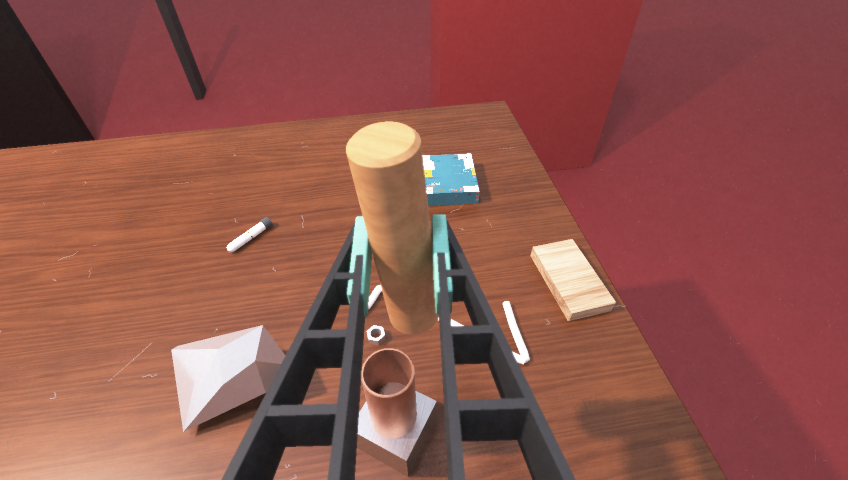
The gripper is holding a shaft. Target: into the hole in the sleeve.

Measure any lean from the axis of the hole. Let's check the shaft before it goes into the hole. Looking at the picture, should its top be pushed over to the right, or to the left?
Right

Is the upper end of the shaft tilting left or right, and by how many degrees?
Left, 4.5 degrees

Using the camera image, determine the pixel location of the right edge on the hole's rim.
(411, 368)

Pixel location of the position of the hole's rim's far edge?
(386, 349)

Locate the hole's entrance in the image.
(387, 371)

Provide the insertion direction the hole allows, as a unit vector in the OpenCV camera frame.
[0.02, 0.70, 0.72]

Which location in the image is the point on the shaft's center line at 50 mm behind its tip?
(400, 239)

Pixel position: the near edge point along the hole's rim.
(389, 394)

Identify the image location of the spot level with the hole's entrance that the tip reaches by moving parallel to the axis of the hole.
(416, 362)

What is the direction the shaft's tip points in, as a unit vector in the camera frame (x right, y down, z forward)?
[0.09, 0.69, 0.72]

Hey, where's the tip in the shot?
(414, 314)

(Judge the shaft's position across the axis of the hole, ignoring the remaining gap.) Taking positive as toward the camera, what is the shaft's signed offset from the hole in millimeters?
-3 mm

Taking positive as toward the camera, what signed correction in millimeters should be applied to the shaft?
+3 mm
